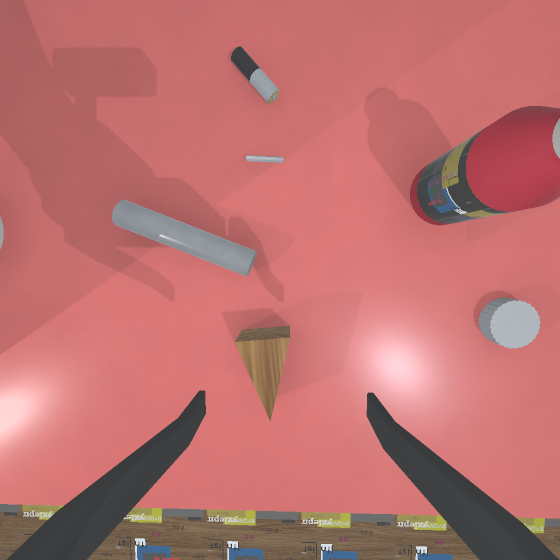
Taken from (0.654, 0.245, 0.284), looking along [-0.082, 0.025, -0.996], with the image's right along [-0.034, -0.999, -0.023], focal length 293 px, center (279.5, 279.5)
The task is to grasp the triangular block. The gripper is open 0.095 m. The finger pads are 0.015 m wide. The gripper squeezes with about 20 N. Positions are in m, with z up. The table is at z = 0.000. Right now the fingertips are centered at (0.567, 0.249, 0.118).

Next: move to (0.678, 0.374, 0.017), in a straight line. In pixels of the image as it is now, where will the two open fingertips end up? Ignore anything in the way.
(93, 234) and (196, 234)

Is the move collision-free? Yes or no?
No

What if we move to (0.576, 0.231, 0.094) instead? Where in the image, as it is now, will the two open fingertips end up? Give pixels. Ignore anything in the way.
(241, 372) and (384, 373)

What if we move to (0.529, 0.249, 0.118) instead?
(209, 464) and (367, 467)
